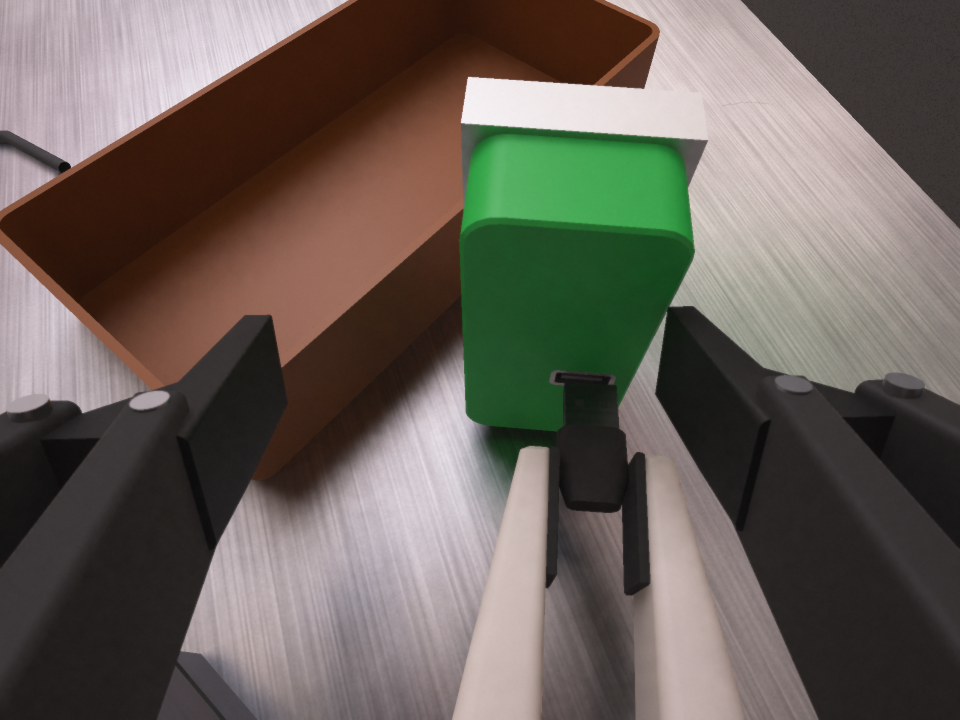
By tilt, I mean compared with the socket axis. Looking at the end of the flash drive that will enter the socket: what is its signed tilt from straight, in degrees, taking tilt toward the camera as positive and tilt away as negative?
-7°
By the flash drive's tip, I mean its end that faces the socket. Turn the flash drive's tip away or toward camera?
toward
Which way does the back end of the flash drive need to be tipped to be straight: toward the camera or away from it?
The back end needs to be tipped away from the camera.
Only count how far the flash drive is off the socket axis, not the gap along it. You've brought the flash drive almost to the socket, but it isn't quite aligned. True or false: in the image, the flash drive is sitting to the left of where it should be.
False
